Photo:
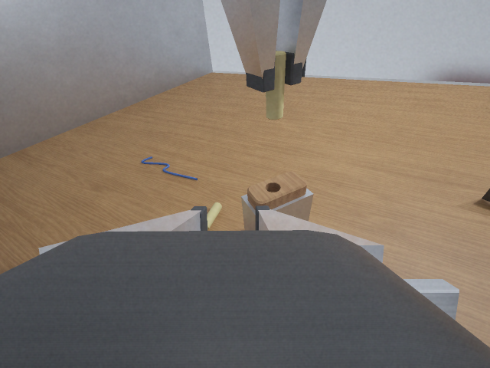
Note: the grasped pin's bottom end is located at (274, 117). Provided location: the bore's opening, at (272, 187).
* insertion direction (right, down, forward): [0.06, 0.77, 0.63]
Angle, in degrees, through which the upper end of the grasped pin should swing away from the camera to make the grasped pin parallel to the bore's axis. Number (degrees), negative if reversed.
0
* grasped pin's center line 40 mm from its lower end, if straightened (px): (275, 54)
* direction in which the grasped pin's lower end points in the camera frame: [0.07, 0.78, 0.63]
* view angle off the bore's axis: 50°
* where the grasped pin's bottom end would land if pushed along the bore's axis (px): (272, 187)
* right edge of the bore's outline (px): (280, 187)
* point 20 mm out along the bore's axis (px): (273, 169)
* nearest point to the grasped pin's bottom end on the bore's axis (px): (274, 117)
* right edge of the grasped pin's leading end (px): (282, 116)
